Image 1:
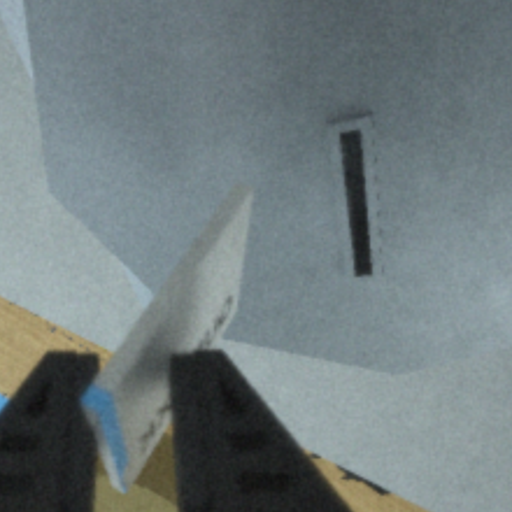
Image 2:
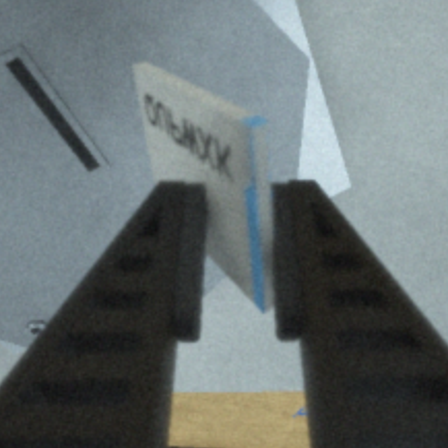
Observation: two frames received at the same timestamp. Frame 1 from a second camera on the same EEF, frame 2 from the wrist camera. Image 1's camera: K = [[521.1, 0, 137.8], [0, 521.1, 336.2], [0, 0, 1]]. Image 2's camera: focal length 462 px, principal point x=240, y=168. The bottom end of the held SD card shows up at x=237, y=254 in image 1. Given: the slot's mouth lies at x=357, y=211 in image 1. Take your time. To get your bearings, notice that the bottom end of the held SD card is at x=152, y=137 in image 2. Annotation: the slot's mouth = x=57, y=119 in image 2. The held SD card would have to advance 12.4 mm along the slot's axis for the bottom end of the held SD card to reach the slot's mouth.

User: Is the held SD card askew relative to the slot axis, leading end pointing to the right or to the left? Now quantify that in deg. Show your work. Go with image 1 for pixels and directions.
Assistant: Leading end at x=237, y=254
30 mm back along its center line: x=116, y=440
If it were straight, that would be at x=194, y=452
The difference has a component of 85.9 px to the left
At about 9.56 px/mm, that's 85.9 / 9.56 = 9.0 mm
Its rear end leans asin(9.0 / 30) = 17° that way, so its leading end points to the right
=> 17° right
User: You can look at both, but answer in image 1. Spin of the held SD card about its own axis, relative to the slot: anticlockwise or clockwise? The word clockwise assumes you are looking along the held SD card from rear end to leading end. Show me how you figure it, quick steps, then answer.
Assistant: Across its leading end, its midline runs from x=229, y=252 to x=244, y=257
Matched to the slot, that would run from x=230, y=254 to x=244, y=255
So it's rolled about 20° clockwise
=> Clockwise
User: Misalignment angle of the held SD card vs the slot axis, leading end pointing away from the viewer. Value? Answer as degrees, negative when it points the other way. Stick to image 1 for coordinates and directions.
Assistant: -6
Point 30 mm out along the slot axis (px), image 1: x=360, y=378
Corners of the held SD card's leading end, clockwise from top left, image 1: x=237, y=180, x=254, y=185, x=236, y=311, x=224, y=306
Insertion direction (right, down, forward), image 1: [0.26, -0.74, 0.63]
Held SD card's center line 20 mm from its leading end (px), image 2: x=212, y=184
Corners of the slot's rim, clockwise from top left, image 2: x=4, y=64, x=18, y=56, x=100, y=166, x=89, y=172
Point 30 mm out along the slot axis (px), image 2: x=46, y=231
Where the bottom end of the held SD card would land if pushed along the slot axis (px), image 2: x=143, y=103
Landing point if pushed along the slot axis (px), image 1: x=248, y=201
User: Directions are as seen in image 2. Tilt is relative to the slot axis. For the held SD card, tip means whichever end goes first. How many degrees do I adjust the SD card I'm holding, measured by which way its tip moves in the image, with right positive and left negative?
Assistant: 15°
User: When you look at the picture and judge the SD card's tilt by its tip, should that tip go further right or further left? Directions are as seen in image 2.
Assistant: The tip should go further right.
